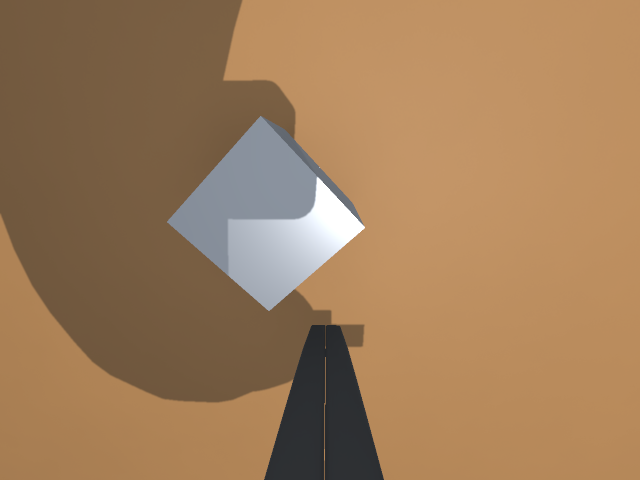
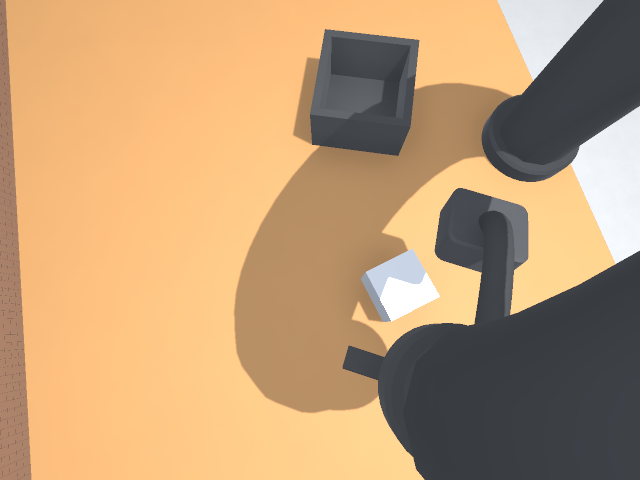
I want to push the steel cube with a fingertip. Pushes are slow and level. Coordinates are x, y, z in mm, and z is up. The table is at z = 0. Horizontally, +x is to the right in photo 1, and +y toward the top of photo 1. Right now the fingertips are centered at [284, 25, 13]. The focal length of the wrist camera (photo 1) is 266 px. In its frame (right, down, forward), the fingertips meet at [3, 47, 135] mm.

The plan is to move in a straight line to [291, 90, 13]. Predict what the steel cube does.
It slides, and turns counterclockwise by about 30° (seen from above).
